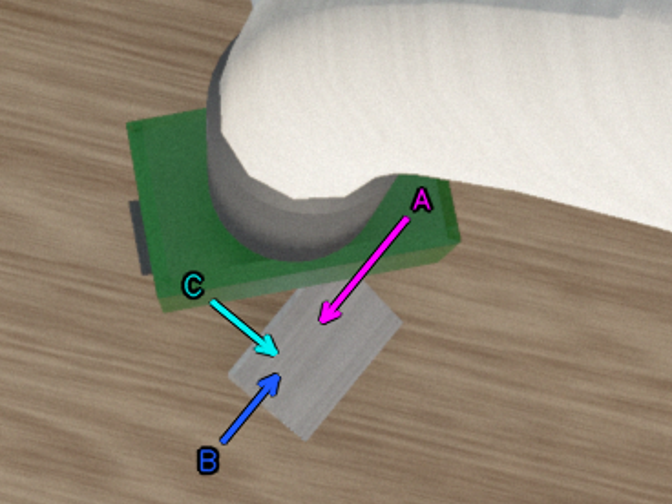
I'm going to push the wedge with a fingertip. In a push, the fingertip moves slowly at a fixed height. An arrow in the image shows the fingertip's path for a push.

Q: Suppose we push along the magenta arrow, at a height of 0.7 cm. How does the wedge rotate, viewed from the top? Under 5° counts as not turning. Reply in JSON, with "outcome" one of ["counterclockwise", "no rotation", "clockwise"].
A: {"outcome": "no rotation"}
